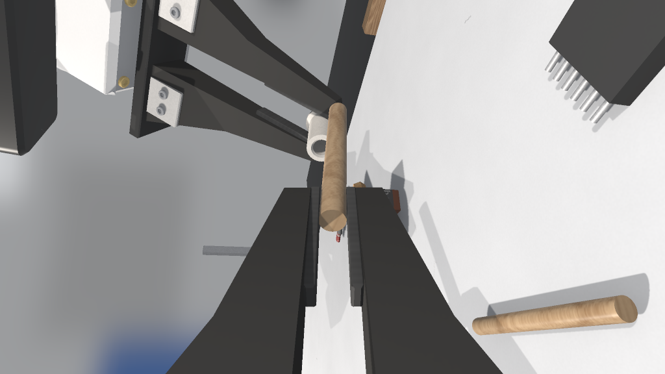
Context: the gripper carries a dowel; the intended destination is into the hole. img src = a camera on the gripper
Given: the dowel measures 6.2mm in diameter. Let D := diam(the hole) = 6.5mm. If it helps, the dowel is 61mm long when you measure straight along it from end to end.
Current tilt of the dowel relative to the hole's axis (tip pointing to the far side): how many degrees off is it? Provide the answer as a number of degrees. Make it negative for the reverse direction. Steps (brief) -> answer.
If it were straight, the dowel would be seen about 23° from end-on
It's seen about 23° from end-on
Its rear end leans 23 - 23 = 0°
Answer: 0

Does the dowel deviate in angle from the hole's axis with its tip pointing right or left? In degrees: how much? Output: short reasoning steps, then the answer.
Tip at (338, 111)
50 mm back along its center line: (333, 191)
If it were straight, that would be at (339, 191)
The difference has a component of 5.6 px left
At about 4.08 px/mm, that's 5.6 / 4.08 = 1.4 mm
Its rear end leans asin(1.4 / 50) = 2° that way, so its tip points right
Answer: right, 2°

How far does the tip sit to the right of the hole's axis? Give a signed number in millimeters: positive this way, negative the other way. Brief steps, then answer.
Tip at (338, 111), hole at (321, 148)
Gap along the axis ≈ 0.4 mm
Pushed straight in, it lands at (338, 110)
Its miss has a component of 15.4 px right
Scale that way ≈ 2.77 px/mm
Offset = 15.4 / 2.77 = 5.6 mm
Answer: +5.6

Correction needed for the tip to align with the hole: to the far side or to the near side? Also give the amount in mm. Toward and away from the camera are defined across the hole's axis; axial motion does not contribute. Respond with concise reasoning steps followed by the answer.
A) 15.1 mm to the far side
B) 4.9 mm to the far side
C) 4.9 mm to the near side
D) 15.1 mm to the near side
Tip at (338, 111), hole at (321, 148)
Gap along the axis ≈ 0.4 mm
Pushed straight in, it lands at (338, 110)
Its miss has a component of 38.1 px to the near side
Scale that way ≈ 2.52 px/mm
Offset = 38.1 / 2.52 = 15.1 mm
Answer: A

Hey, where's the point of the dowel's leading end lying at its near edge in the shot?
(338, 102)

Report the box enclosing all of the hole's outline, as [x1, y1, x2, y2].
[312, 140, 330, 156]

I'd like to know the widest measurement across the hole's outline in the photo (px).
18 px

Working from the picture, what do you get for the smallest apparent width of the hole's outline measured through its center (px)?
15 px

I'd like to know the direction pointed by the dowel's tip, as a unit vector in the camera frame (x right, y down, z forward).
[0.03, -0.55, 0.83]

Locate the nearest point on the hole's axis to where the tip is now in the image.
(321, 148)

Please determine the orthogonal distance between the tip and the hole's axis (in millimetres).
16.1 mm
